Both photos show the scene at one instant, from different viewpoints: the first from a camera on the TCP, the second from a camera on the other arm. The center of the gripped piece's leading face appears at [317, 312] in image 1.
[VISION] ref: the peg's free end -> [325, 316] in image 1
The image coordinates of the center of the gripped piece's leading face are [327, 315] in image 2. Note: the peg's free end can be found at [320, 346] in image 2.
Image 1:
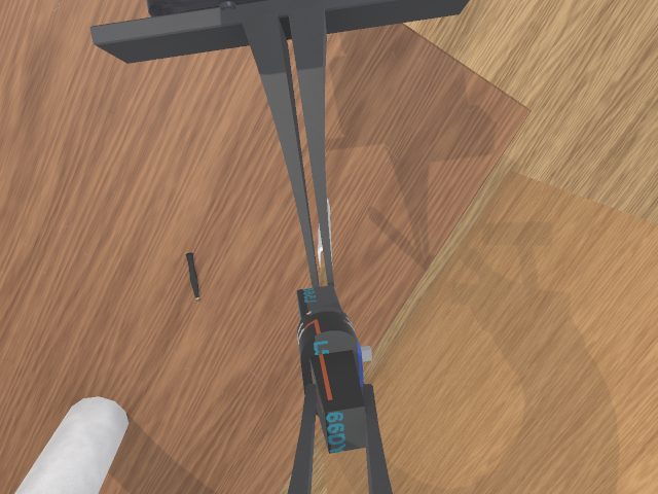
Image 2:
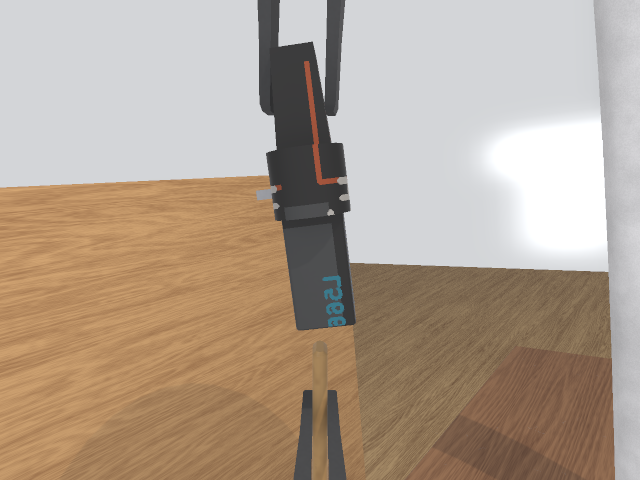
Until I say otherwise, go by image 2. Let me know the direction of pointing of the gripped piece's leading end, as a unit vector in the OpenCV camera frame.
[0.13, 0.99, 0.12]
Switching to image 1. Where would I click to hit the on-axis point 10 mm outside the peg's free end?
[325, 332]
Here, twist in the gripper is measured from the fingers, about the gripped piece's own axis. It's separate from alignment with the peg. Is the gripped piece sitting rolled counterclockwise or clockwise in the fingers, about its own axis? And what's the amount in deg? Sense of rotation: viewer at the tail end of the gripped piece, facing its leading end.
Counterclockwise, 4 degrees
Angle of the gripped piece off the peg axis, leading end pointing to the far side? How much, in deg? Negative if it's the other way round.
2
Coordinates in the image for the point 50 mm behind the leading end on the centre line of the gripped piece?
[343, 416]
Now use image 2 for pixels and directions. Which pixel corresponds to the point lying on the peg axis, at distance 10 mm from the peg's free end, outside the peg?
[320, 303]
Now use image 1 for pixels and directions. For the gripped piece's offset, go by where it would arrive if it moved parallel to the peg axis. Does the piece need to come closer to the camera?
No.
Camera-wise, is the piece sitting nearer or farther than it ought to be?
nearer
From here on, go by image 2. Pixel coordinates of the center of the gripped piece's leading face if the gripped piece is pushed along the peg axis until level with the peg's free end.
[327, 356]
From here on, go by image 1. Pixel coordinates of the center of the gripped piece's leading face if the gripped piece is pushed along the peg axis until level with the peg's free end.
[317, 299]
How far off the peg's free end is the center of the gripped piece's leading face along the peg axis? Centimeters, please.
0.91 cm
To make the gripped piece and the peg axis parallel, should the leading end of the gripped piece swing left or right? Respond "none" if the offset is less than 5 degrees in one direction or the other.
Right
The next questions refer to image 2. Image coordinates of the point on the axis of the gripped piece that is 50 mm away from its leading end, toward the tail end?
[296, 74]
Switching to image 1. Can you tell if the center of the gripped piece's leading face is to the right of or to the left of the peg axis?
Left
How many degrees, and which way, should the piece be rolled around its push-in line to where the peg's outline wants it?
3° counterclockwise.
